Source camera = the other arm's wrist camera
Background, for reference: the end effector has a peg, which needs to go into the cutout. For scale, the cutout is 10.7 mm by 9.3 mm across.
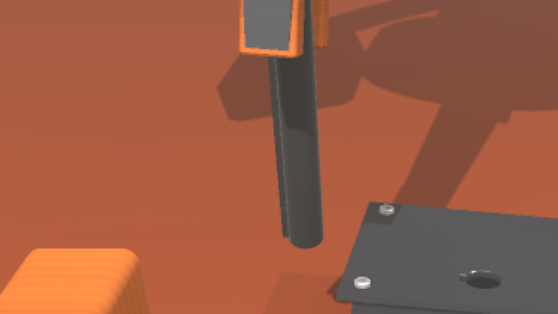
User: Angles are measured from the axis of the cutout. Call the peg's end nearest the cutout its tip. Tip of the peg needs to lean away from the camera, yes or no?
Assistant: No
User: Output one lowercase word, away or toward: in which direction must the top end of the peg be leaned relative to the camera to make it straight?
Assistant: away
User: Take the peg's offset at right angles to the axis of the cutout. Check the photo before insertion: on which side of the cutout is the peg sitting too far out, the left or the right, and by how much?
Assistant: The left, 44 mm
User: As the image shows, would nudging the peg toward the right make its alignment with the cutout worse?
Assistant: No
